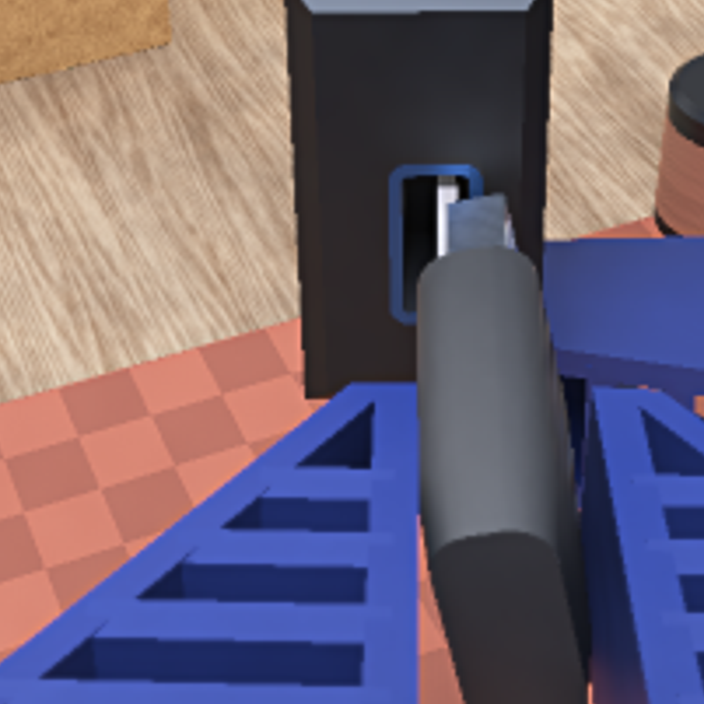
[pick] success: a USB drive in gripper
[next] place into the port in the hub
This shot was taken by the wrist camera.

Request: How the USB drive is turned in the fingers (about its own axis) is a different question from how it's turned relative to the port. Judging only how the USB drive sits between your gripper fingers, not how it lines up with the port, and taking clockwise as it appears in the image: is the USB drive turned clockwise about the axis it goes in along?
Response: No
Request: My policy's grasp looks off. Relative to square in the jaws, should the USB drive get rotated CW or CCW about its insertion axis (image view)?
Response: CW
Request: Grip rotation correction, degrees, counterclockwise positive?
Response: -13°
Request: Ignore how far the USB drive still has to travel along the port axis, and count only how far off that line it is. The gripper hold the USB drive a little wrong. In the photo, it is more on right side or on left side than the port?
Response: Right side
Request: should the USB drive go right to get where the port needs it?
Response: no
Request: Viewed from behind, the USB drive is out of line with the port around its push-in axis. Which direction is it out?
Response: Counterclockwise
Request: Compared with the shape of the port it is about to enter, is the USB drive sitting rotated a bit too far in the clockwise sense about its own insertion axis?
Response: No
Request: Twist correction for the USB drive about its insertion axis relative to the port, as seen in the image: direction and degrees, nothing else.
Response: clockwise 11°
